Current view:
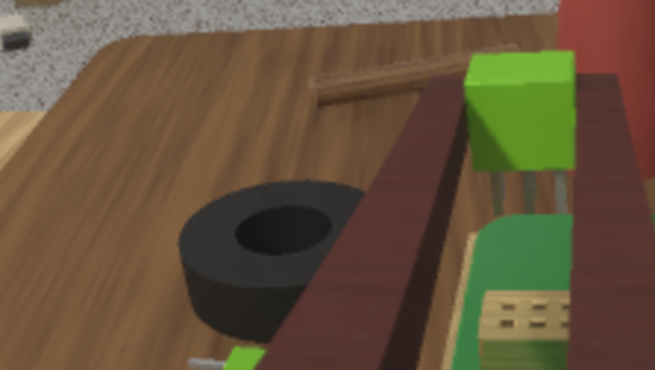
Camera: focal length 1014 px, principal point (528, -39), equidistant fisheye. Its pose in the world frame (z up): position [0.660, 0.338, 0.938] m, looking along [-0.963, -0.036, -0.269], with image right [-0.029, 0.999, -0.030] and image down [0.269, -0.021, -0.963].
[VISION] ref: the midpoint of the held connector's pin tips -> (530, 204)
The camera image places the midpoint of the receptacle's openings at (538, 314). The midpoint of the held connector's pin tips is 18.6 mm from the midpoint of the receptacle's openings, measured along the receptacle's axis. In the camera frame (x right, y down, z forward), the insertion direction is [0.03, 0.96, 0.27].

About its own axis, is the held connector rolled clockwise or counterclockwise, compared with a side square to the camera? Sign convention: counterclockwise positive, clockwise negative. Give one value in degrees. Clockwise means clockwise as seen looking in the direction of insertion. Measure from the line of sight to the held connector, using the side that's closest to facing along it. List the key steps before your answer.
Across its bottom, its midline runs from (495, 205) to (566, 203)
Square to the camera, that would run from (495, 206) to (566, 201)
So it's rolled about 5° clockwise
Answer: -5
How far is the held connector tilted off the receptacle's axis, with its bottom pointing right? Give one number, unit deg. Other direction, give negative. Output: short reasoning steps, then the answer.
Bottom at (530, 204)
20 mm back along its center line: (522, 94)
If it were straight, that would be at (527, 92)
The difference has a component of 4.2 px left
At about 6.44 px/mm, that's 4.2 / 6.44 = 0.7 mm
Its rear end leans asin(0.7 / 20) = 2° that way, so its bottom points right
Answer: 2
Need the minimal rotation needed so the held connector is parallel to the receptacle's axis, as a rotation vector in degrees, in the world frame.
[-2, -2, 0]
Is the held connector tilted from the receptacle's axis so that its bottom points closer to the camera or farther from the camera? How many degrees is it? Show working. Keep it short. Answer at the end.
Bottom at (530, 204)
20 mm back along its center line: (522, 94)
If it were straight, that would be at (527, 92)
The difference has a component of 1.8 px closer to the camera
At about 2.51 px/mm, that's 1.8 / 2.51 = 0.7 mm
Its rear end leans asin(0.7 / 20) = 2° that way, so its bottom points farther from the camera
Answer: Farther, 2°
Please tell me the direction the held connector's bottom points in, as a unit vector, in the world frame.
[-0.04, 0.03, -1.00]
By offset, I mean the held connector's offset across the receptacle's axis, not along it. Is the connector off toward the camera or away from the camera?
away from the camera
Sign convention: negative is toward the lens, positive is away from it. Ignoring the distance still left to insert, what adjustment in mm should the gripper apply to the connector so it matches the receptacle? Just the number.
-5.2
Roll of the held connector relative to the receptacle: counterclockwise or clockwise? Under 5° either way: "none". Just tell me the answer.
none
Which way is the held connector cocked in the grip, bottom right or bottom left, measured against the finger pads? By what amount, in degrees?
Right, 2°
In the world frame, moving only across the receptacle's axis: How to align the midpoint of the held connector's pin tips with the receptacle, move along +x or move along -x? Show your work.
Move right ≈ 0.7 mm, along [-0.04, 1.00, 0.00]
Move farther from the camera ≈ -5.2 mm, along [-1.00, -0.04, 0.00]
x: 0.7 × -0.04 + -5.2 × -1.0 = 5.2 mm
Answer: +x
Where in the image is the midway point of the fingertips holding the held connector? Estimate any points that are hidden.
(525, 93)
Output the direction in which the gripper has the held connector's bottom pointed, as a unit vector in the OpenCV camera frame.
[0.06, 0.95, 0.30]
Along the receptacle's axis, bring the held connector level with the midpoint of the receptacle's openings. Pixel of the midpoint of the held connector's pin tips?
(533, 297)
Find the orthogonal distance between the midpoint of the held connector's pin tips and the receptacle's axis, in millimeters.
5.3 mm
